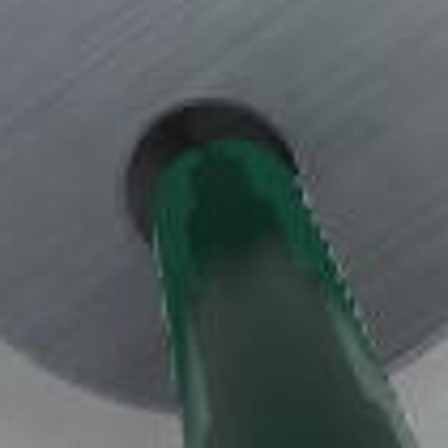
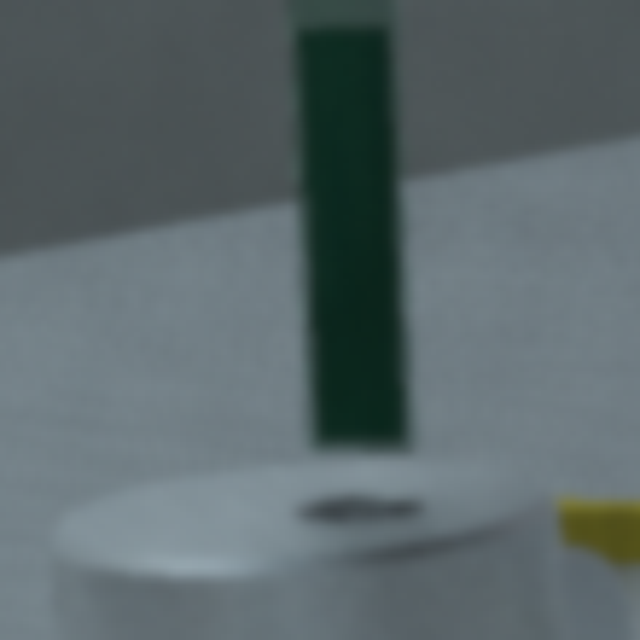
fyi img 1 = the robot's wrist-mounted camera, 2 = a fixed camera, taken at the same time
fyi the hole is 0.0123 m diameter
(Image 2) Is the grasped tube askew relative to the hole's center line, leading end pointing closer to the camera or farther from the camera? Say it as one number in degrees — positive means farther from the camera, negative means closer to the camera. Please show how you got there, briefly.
If it were straight, the grasped tube would be seen about 80° from end-on
It's seen about 89° from end-on
Its tail end leans 89 - 80 = 9° farther from the camera, so its leading end points closer to the camera
=> -9

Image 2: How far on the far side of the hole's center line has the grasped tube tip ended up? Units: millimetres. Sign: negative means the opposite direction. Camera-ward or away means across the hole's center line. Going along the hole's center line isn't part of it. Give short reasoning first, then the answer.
Image 2: leading end at [361, 453], hole at [362, 507]
Image 1: leading end at [227, 210], hole at [211, 192]
Let g be the gap along the axis, d the offset away from image 2's camera, and s the offset to the right in image 2
s ≈ 0.4 mm
In image 2 it looks 5.0 mm out along the axis: 0.98 g + 0.19 d = 5.0
In image 1 it looks 1.4 mm across the axis (right is positive): 0.77 d + 0.64 s = 1.4
Solving: g = 4.8 mm, d = 1.5 mm
=> 1.5

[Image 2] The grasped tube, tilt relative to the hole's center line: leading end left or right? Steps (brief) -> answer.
Leading end at [361, 453]
30 mm back along its center line: [348, 133]
If it were straight, that would be at [330, 136]
The difference has a component of 17.6 px right
At about 10.72 px/mm, that's 17.6 / 10.72 = 1.6 mm
Its tail end leans asin(1.6 / 30) = 3° that way, so its leading end points left
=> Left

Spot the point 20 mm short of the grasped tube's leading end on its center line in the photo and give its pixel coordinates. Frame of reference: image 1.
[256, 309]

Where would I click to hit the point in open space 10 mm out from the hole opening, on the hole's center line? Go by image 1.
[197, 235]

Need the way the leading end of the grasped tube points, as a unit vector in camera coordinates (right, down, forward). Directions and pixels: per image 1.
[-0.17, -0.25, 0.95]

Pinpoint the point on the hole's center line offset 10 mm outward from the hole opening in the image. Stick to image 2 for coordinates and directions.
[352, 401]

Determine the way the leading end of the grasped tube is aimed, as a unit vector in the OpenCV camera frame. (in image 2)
[0.02, 0.99, -0.12]

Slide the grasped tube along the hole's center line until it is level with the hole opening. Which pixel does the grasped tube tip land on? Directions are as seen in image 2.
[366, 504]

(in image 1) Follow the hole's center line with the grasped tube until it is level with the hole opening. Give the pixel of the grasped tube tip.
[233, 190]

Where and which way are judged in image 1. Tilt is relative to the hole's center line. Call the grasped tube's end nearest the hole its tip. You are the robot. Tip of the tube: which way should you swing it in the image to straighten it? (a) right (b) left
a

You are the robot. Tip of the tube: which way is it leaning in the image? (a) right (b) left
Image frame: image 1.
b

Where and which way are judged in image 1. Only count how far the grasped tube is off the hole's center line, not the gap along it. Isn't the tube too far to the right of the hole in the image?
Yes

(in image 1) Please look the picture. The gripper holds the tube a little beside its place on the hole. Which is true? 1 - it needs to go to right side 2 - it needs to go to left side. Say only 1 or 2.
2
